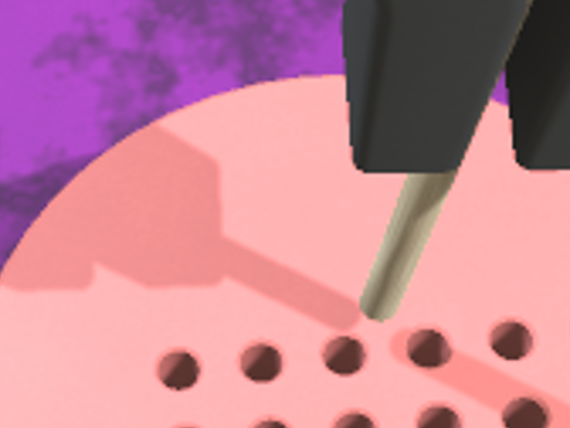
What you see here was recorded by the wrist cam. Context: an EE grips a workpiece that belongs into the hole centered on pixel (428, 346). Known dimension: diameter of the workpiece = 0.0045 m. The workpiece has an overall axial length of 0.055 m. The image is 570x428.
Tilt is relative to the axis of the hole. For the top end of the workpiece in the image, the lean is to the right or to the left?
right
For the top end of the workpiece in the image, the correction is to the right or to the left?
left
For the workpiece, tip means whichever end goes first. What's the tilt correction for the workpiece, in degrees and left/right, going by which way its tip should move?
3° right
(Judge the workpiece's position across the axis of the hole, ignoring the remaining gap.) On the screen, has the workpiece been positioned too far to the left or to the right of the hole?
It has been positioned too far to the left.
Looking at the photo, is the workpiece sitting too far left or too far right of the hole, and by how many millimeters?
Too far left, 6.7 mm
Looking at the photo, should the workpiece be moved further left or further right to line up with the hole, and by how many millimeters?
Further right, 6.7 mm
